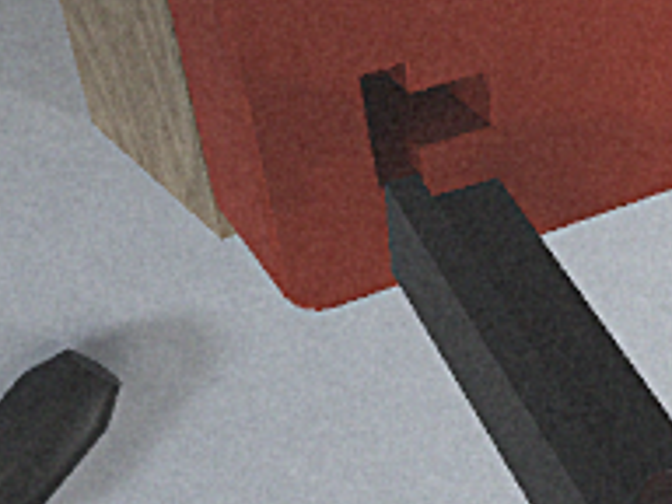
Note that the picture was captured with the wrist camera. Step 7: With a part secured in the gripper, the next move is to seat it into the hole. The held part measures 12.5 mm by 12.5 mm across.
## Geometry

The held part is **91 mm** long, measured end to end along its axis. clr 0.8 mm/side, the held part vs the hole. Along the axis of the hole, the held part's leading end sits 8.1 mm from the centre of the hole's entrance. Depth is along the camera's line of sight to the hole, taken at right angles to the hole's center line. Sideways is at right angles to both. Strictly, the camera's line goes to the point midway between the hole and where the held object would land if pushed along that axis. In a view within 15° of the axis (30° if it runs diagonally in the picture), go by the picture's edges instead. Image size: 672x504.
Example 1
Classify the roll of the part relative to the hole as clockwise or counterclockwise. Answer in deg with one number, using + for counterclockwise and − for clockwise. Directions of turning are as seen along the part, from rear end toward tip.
-1

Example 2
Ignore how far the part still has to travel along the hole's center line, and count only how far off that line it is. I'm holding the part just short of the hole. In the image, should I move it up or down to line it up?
up

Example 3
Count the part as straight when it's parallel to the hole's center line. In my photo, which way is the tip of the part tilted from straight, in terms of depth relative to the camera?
Toward the camera

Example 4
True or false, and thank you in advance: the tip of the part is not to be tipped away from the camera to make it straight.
False

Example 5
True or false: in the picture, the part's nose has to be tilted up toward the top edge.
False

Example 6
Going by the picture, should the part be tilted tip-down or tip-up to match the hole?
tip-down

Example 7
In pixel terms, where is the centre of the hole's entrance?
(431, 116)

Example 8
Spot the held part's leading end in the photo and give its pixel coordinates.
(441, 207)

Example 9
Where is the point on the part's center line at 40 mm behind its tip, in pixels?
(607, 458)

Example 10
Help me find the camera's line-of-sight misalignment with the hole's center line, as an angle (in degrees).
30°

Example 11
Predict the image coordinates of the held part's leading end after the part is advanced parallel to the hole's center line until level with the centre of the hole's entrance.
(413, 180)
